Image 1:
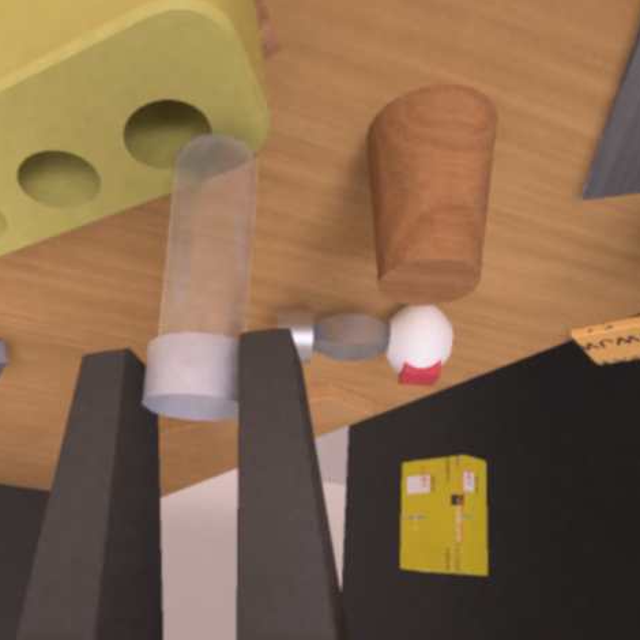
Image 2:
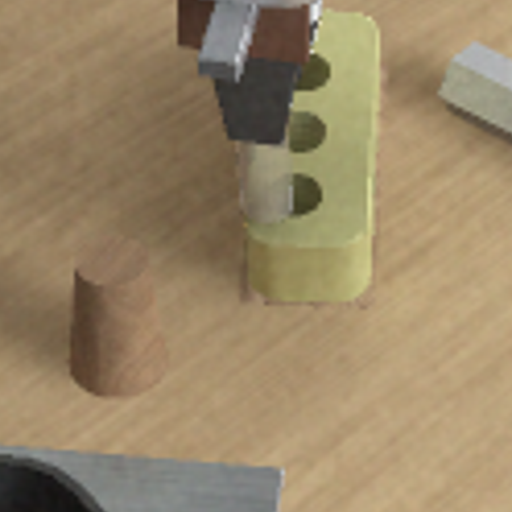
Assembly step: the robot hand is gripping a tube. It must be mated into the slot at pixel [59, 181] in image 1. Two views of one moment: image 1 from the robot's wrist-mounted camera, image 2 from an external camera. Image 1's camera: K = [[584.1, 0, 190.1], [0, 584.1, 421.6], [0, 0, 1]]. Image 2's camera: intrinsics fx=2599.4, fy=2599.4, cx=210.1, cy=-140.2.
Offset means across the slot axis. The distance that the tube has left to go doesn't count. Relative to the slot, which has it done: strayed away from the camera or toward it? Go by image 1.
toward
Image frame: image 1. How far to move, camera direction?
6 mm away from the camera.
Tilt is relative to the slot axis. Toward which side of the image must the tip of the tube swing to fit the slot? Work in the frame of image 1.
Left
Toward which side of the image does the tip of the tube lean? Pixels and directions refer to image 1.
Right
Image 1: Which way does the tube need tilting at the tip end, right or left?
Left
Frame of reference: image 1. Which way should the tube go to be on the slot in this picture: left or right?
left
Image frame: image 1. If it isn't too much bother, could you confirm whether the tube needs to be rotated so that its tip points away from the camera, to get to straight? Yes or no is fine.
Yes
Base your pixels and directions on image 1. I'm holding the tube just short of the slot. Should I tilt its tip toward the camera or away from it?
Away from the camera.
